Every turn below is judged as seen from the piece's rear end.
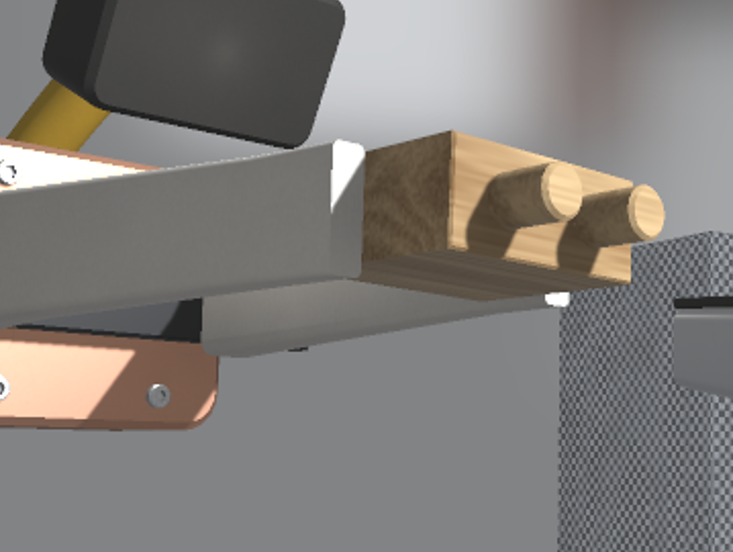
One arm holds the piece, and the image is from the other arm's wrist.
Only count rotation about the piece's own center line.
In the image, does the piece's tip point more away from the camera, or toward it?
toward
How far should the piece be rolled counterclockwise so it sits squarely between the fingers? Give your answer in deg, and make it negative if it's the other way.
-1.4
